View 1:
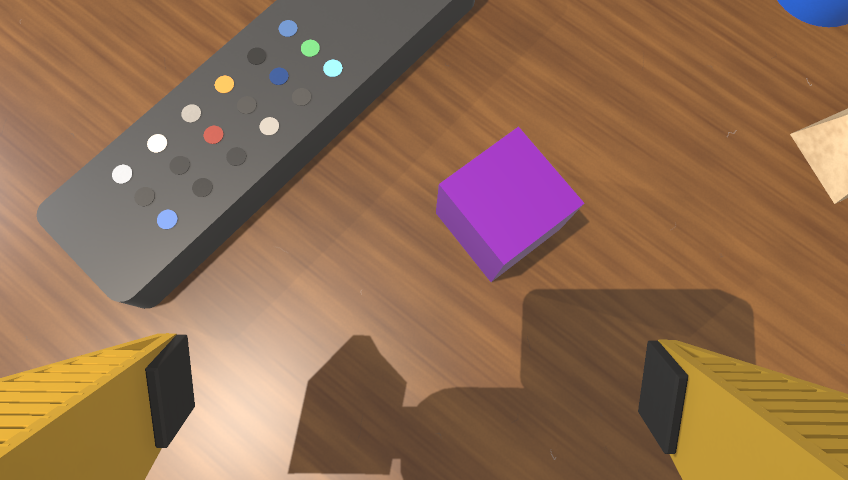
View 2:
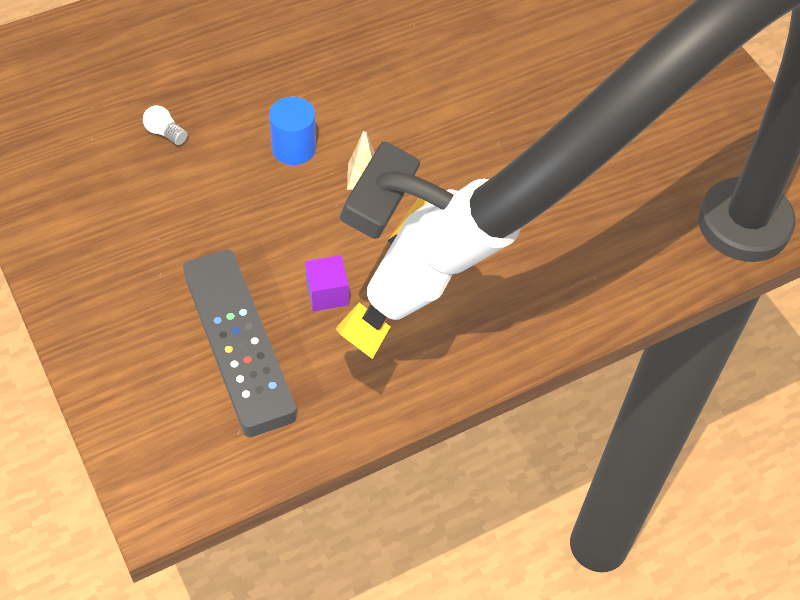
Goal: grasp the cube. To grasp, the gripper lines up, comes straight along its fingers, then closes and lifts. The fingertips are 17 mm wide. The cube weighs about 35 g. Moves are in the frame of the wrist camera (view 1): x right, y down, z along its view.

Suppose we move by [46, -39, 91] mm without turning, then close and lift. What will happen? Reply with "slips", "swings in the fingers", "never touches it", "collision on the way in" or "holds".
holds

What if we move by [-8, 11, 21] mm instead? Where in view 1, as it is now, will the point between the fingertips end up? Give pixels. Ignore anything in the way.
[386, 398]

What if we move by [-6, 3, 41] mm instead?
[397, 350]

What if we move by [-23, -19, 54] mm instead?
[343, 268]

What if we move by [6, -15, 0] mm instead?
[444, 302]
